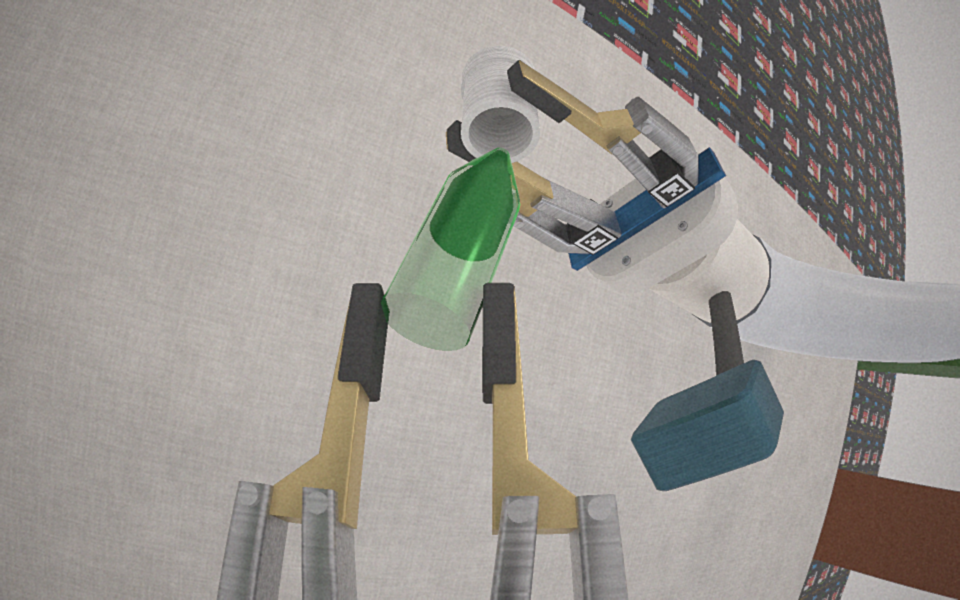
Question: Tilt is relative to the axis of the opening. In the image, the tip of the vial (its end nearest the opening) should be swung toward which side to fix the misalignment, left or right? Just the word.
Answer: left
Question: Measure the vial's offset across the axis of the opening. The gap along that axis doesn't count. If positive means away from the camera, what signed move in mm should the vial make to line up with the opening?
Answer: +9 mm
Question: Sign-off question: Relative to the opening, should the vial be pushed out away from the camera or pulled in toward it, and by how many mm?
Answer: Out away from the camera, 9 mm
